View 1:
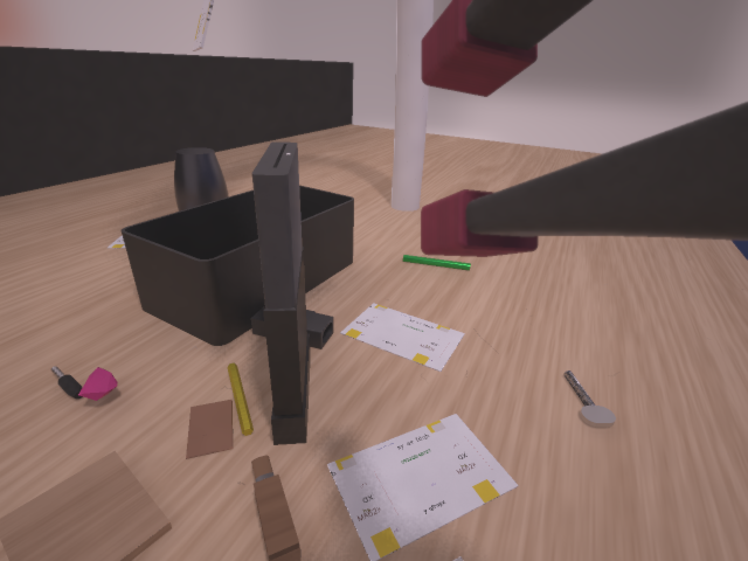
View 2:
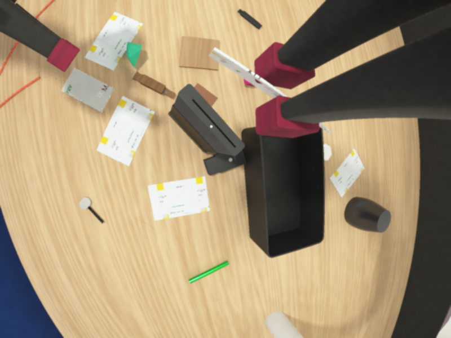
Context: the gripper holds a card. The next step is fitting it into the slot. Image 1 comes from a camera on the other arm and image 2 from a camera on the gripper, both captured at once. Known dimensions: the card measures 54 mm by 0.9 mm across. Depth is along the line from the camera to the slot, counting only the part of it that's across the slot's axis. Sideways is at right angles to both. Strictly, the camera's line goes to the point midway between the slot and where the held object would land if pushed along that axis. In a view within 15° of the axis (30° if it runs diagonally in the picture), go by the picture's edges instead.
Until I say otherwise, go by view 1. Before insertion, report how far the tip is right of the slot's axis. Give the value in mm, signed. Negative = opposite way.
-30.1
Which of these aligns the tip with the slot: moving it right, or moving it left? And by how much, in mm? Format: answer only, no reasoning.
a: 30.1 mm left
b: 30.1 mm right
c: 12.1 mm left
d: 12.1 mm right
b
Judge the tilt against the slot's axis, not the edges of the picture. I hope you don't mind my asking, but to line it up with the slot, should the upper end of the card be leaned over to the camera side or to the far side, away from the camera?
Camera side
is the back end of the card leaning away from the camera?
yes
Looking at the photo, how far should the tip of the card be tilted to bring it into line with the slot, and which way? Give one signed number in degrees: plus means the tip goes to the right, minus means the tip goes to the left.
20.9°
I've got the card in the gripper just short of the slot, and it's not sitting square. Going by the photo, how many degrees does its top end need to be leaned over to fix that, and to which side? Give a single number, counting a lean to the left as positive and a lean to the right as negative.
20.9°
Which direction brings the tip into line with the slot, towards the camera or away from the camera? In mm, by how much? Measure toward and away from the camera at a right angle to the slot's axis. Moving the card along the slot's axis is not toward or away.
away, 10.5 mm
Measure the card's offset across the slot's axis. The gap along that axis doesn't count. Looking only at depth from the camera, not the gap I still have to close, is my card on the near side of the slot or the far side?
It's on the near side.
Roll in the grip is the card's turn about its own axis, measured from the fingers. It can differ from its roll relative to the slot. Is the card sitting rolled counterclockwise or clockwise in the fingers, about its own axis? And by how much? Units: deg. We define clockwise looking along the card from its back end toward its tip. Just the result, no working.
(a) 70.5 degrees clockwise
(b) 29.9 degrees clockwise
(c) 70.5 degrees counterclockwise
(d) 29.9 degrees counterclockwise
b
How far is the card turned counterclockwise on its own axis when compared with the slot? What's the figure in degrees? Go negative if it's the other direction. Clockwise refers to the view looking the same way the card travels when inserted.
17.7
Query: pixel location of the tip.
(196, 50)
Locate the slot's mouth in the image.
(280, 154)
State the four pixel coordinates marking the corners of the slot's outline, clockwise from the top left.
(283, 144), (286, 144), (276, 167), (272, 167)
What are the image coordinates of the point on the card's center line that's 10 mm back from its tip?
(203, 22)
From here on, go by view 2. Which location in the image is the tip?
(241, 76)
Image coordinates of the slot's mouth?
(214, 123)
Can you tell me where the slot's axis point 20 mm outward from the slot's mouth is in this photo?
(220, 121)
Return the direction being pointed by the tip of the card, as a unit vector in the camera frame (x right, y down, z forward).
[-0.11, -0.44, 0.89]
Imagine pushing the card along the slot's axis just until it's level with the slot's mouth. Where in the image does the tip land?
(225, 89)
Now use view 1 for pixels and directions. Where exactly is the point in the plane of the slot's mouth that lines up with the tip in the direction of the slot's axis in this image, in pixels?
(212, 160)
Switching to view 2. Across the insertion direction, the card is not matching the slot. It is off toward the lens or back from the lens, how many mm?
Back from the lens, 24.2 mm.
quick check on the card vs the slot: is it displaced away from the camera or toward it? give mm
away from the camera, 24.2 mm
